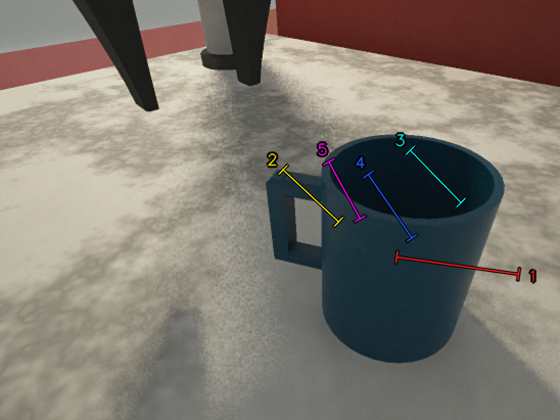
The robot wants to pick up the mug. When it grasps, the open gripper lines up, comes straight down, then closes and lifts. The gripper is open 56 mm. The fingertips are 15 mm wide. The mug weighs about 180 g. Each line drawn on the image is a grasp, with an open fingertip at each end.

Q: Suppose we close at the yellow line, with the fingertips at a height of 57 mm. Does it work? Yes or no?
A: No
